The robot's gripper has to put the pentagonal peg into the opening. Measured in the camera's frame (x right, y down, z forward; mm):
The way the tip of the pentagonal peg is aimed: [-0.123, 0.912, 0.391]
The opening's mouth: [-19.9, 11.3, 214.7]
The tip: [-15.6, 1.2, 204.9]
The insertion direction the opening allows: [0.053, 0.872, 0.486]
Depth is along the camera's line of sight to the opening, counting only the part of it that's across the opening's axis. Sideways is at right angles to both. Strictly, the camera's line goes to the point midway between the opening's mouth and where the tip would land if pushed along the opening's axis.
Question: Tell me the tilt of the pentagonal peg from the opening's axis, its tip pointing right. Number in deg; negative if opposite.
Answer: -11
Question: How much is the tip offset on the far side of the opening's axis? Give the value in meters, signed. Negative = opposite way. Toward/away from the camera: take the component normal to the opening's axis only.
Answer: -0.0042
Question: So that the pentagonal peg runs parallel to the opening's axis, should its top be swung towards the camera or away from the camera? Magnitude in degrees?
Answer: 5° towards
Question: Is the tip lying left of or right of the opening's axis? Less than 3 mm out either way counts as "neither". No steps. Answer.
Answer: right
